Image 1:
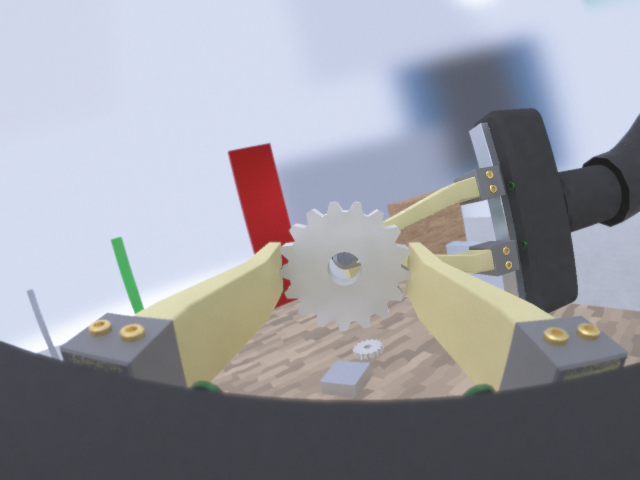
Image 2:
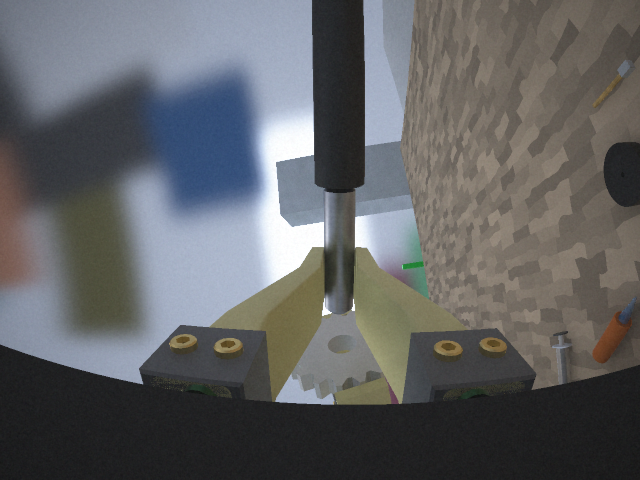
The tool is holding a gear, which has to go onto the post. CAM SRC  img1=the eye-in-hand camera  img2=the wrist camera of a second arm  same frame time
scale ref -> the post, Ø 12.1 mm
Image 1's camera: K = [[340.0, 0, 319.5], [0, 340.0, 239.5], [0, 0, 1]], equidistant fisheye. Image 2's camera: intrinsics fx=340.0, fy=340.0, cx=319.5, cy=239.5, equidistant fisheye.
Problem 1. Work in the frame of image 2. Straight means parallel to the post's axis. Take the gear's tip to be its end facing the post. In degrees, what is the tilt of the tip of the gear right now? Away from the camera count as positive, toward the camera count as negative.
-3.4°
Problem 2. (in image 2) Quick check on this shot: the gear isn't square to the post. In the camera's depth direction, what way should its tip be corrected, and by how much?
Away from the camera, 3.4°
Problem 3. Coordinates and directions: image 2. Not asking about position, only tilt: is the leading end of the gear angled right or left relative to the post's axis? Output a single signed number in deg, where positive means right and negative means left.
-7.1
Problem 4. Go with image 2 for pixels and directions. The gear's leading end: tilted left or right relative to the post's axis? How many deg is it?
left, 7.1 deg
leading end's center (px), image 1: (345, 263)
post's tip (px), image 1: (345, 257)
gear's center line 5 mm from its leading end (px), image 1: (344, 266)
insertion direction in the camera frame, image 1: [0.07, 0.00, 1.00]
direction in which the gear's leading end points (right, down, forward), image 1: [0.10, -0.14, 0.99]
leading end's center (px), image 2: (342, 343)
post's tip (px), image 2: (338, 309)
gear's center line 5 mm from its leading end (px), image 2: (343, 351)
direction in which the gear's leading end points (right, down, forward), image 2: [-0.14, -0.91, -0.38]
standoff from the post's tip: 0.0189 m
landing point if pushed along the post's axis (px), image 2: (342, 308)
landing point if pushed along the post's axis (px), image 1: (345, 260)
